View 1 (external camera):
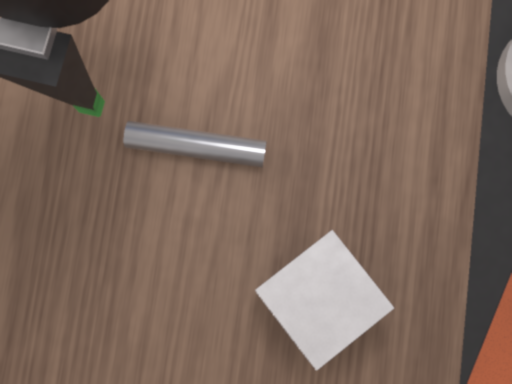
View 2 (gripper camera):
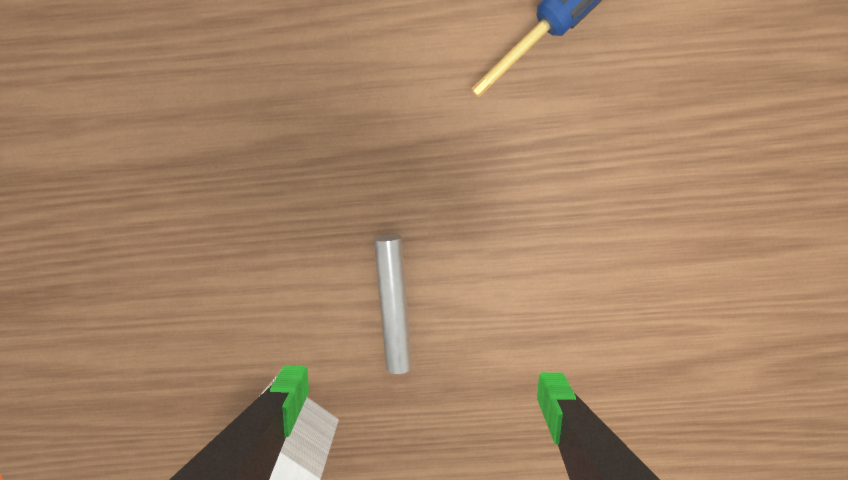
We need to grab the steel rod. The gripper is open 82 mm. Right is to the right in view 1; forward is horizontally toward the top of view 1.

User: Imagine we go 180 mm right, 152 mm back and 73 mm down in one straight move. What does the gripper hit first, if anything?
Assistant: Nothing
